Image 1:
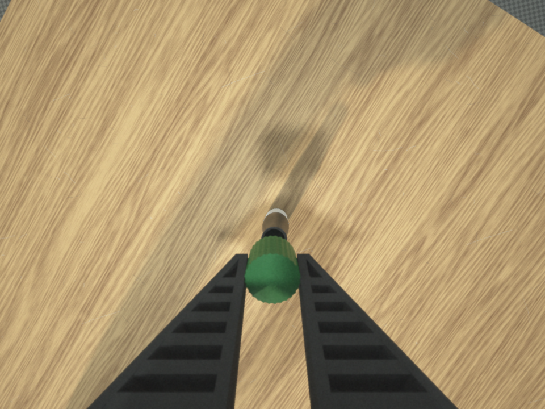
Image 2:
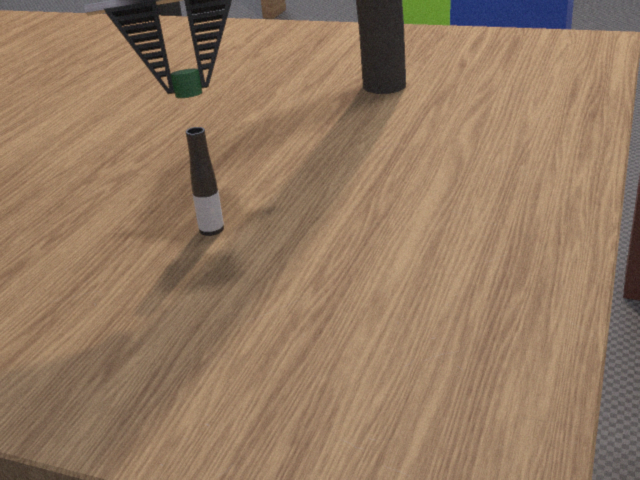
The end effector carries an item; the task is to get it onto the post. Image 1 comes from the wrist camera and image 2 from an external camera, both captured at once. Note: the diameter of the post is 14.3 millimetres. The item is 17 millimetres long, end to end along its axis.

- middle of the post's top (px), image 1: x=274, y=239
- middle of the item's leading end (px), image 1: x=272, y=257
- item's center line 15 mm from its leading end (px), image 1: x=272, y=276
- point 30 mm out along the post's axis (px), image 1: x=272, y=255
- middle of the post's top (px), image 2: x=195, y=130
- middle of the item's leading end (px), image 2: x=189, y=95
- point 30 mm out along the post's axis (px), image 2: x=188, y=91
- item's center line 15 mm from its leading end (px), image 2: x=184, y=74
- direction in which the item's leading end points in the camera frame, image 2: [0.14, 0.91, 0.38]
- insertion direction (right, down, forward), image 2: [0.07, 0.85, 0.52]
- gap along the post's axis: 27.1 mm
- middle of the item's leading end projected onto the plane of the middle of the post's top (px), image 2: x=194, y=129
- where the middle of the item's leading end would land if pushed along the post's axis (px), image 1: x=274, y=242

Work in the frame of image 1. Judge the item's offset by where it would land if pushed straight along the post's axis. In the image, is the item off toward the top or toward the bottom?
Bottom

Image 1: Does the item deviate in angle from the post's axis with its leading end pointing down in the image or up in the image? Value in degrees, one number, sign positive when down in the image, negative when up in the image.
-9

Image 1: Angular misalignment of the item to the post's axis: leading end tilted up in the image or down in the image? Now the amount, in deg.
up, 9°

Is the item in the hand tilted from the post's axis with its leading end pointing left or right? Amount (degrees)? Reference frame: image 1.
left, 2°

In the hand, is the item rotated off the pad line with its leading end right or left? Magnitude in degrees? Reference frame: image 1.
0°

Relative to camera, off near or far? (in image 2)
Far

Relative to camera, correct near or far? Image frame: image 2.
Near
